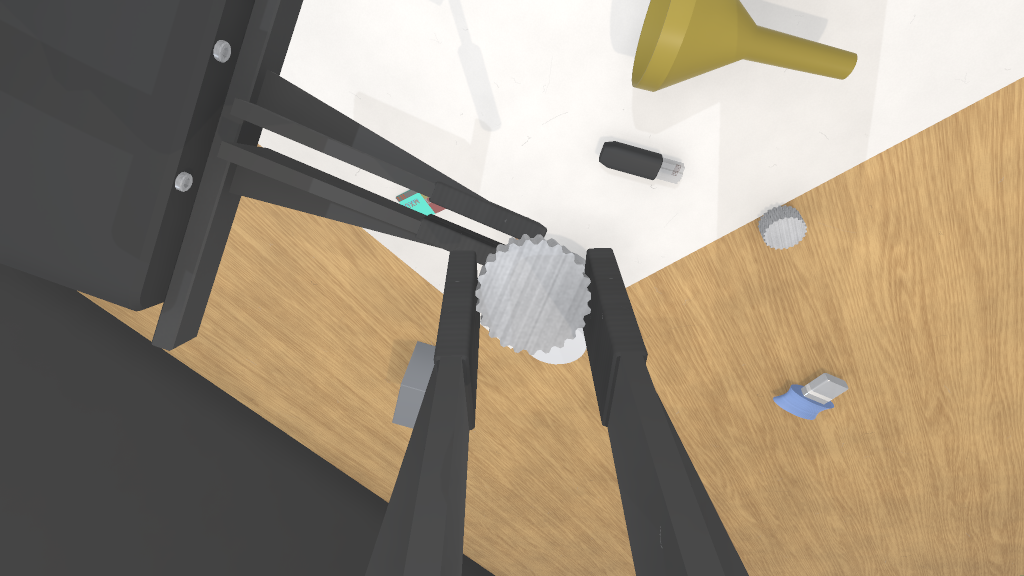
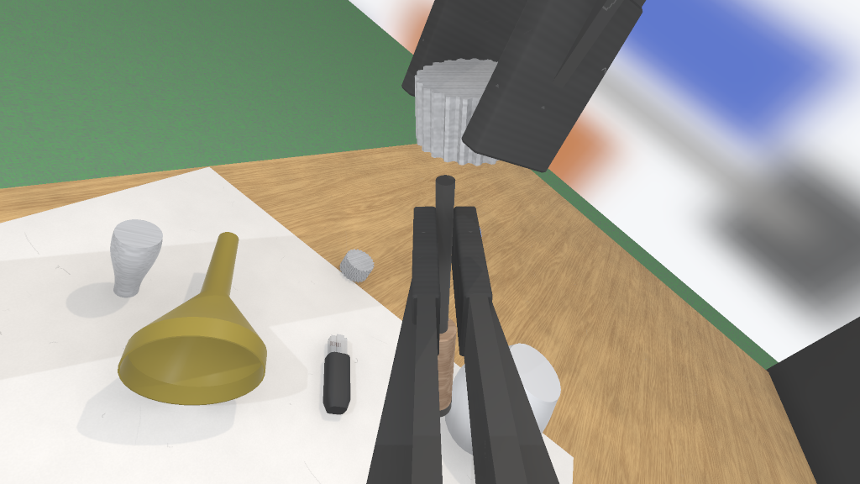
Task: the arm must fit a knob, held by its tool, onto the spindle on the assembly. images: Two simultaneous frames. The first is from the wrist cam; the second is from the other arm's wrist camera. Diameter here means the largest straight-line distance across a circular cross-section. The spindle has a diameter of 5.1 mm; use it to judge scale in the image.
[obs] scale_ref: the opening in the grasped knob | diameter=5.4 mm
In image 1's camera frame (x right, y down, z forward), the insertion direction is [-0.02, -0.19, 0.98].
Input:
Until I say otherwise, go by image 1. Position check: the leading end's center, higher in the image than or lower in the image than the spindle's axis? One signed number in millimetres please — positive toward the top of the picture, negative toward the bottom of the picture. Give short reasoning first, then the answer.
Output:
Leading end at (530, 286), spindle at (540, 260)
Gap along the axis ≈ 12.5 mm
Pushed straight on, it lands at (528, 277)
Its miss has a component of 16.3 px toward the bottom of the picture
Scale that way ≈ 3.64 px/mm
Offset = 16.3 / 3.64 = 4.5 mm
So: -4.5
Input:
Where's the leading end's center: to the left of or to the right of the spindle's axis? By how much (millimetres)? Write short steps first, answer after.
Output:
Leading end at (530, 286), spindle at (540, 260)
Gap along the axis ≈ 12.5 mm
Pushed straight on, it lands at (528, 277)
Its miss has a component of 12.5 px left
Scale that way ≈ 3.68 px/mm
Offset = 12.5 / 3.68 = 3.4 mm
So: 3.4 mm left
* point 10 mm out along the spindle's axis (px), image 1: (543, 266)
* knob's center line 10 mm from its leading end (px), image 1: (532, 294)
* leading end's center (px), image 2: (470, 138)
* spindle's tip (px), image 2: (445, 180)
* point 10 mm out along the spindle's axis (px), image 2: (446, 145)
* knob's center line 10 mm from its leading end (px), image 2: (473, 96)
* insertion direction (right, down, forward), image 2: [-0.01, 0.76, 0.65]
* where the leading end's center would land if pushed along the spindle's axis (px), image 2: (466, 182)
